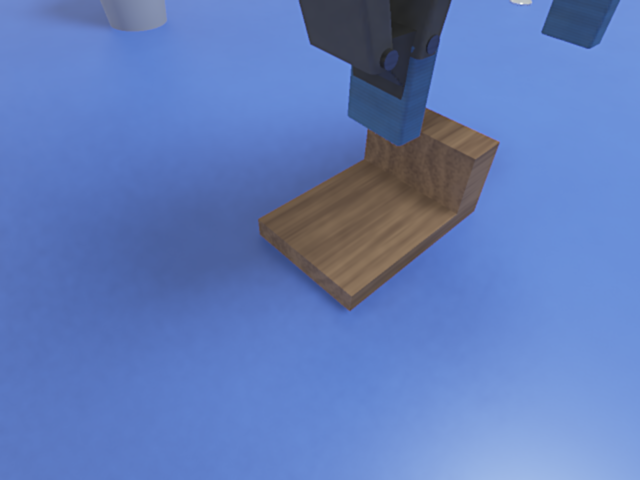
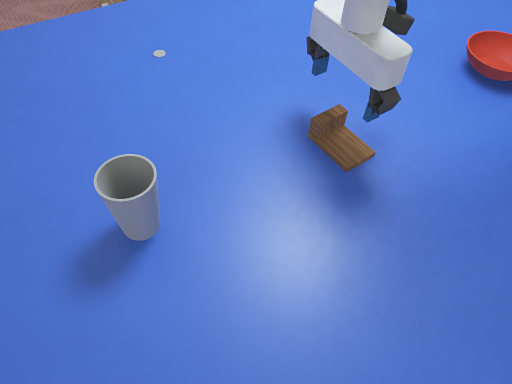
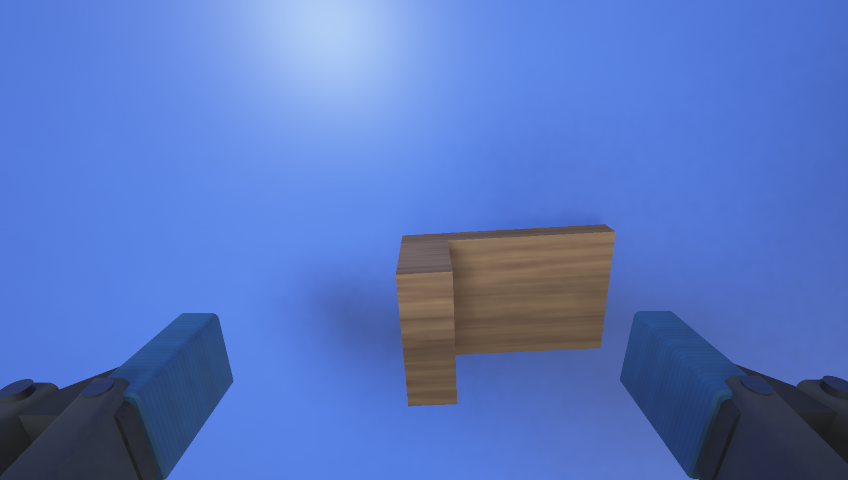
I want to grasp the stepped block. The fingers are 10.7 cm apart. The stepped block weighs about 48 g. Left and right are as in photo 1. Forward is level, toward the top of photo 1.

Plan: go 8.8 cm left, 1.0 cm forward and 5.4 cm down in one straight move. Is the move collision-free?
No.
